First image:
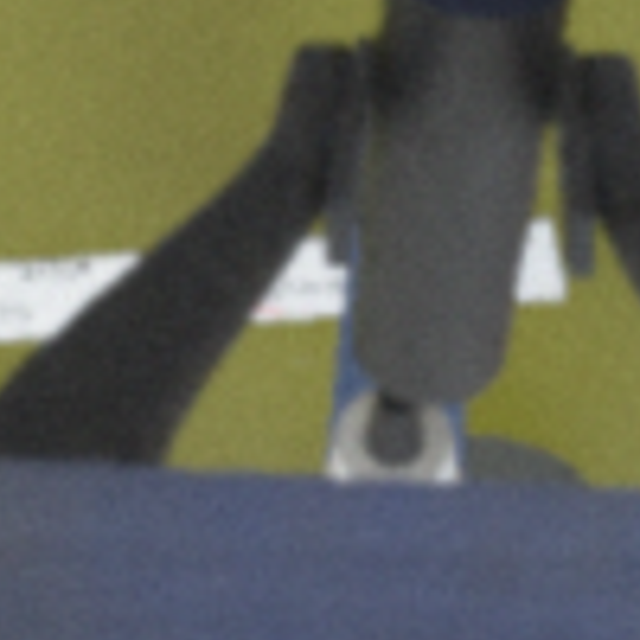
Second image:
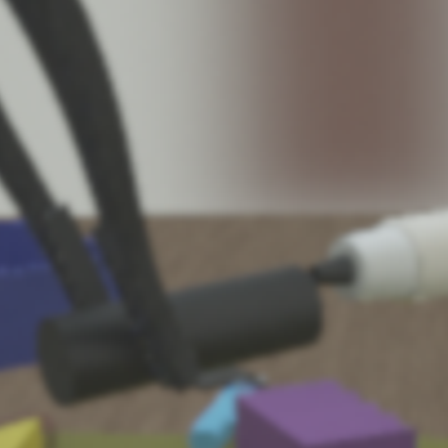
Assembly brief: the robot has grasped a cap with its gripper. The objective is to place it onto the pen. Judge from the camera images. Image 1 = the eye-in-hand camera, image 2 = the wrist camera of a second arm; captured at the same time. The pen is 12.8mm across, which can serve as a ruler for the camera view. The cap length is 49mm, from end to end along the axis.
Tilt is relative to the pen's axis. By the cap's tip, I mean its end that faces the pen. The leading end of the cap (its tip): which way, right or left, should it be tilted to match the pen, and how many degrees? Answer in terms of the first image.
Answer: Right, 2.5°
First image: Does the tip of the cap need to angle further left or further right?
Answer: Further right
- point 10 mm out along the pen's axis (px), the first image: [399, 335]
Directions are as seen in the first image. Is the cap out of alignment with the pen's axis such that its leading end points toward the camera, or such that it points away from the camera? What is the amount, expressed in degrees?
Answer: toward, 3.2°
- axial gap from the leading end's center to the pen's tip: 0.7 mm
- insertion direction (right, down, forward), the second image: [0.84, -0.09, 0.53]
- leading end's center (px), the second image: [302, 305]
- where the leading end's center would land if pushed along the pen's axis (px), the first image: [428, 345]
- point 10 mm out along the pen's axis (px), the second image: [268, 283]
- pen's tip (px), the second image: [313, 275]
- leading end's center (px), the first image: [428, 341]
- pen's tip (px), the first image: [396, 396]
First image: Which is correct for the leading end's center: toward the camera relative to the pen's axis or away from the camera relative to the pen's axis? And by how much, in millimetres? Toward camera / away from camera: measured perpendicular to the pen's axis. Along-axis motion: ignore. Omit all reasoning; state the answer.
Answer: away, 5.9 mm
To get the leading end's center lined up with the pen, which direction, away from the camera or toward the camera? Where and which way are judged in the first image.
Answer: toward
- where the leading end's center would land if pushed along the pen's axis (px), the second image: [305, 304]
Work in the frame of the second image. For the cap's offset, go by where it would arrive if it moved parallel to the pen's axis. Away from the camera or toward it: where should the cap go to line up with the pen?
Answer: Toward it
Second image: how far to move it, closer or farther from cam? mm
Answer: closer, 4.3 mm
